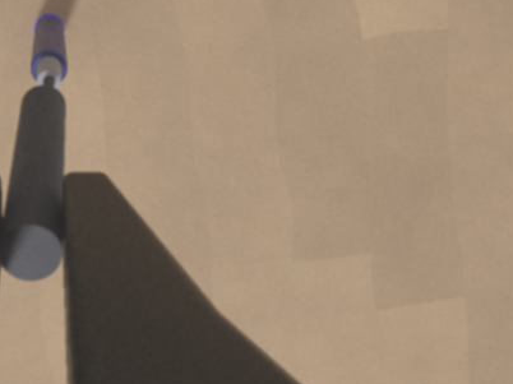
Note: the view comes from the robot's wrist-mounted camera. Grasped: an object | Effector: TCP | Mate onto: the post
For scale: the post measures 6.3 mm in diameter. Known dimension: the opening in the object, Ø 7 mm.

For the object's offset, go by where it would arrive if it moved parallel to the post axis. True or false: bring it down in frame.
True
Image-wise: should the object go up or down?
Down
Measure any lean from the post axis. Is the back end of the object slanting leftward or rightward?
It slants leftward.
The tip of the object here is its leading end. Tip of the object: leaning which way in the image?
Right
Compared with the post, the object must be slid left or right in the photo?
Right
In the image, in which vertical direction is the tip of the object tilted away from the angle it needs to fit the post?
Up
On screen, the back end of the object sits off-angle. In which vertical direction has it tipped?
Down
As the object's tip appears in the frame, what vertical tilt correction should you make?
Tip tilted down
